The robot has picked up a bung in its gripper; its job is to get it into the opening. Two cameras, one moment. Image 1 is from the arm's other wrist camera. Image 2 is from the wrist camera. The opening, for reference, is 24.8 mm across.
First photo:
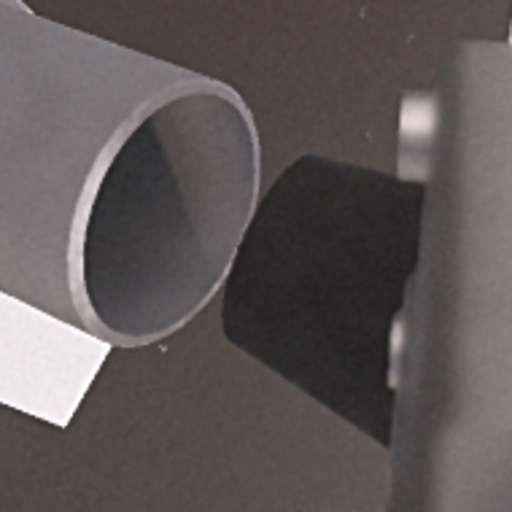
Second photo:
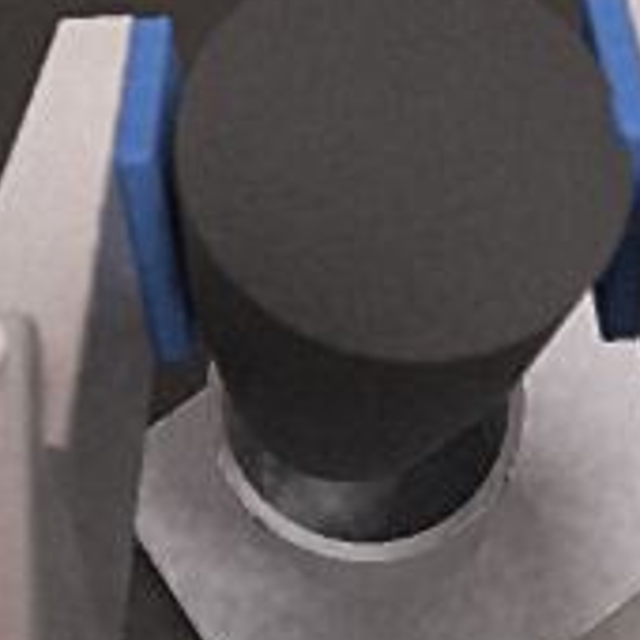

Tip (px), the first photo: [277, 249]
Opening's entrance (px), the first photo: [177, 217]
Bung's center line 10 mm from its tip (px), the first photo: [373, 293]
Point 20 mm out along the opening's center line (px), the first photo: [351, 290]
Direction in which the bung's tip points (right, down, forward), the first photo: [-0.90, -0.40, 0.18]
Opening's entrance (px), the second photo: [363, 394]
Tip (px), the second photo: [343, 362]
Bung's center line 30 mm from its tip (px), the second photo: [388, 198]
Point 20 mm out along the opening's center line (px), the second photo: [354, 337]
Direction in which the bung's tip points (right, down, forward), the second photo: [-0.03, 0.50, 0.87]
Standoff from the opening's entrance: 11.9 mm
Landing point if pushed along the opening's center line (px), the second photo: [349, 394]
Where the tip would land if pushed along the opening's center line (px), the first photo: [176, 207]
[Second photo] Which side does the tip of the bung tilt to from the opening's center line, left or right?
Left
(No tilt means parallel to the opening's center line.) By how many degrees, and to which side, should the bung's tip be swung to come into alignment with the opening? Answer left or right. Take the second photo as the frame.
8 degrees, right
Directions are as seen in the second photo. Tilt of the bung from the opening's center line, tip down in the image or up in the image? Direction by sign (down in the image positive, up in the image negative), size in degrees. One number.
+6
